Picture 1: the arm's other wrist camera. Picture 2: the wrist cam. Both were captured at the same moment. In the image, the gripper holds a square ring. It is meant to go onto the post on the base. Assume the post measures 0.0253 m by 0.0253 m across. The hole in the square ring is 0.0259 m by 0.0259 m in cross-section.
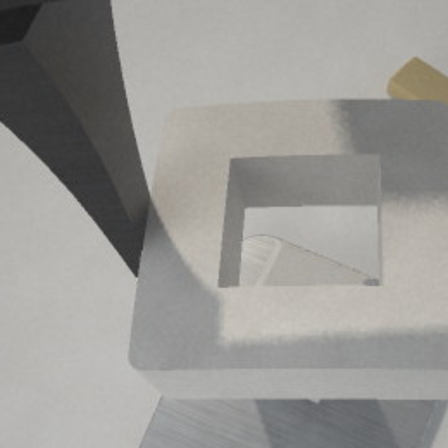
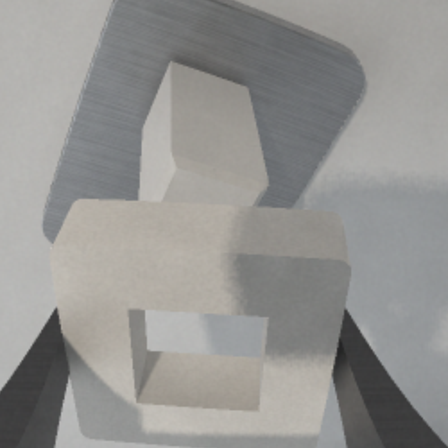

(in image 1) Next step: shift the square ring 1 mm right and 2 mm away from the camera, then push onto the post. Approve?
Not yet. Tilt the square ring's tail end 8 deg right and 6 deg toward the camera, pivoting on its leading end. Twist it 22 deg clockwise, as seen from its tail end. Then make that move, and push it straight on.
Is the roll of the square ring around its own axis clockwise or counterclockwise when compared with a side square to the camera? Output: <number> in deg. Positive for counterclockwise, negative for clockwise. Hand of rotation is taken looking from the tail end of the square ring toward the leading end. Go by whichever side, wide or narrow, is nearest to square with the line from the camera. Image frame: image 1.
-9
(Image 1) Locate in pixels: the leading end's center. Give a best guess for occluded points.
(309, 263)
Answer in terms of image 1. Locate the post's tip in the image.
(305, 300)
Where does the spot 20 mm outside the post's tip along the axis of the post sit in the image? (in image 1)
(310, 271)
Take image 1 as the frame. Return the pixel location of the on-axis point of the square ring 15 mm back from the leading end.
(302, 220)
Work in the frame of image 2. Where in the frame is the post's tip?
(201, 213)
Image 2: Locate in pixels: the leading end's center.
(204, 310)
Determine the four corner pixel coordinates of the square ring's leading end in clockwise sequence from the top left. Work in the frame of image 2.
(70, 197), (344, 211), (312, 401), (95, 387)
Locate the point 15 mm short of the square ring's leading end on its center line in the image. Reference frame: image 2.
(197, 358)
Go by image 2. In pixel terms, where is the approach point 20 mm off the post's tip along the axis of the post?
(205, 269)
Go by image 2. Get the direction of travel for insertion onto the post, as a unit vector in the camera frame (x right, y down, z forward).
[-0.04, -0.73, 0.68]
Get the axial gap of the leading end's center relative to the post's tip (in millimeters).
31 mm
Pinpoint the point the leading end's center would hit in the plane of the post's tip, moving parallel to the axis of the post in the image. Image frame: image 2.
(198, 221)
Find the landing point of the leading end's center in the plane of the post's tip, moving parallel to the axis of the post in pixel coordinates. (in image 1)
(301, 309)
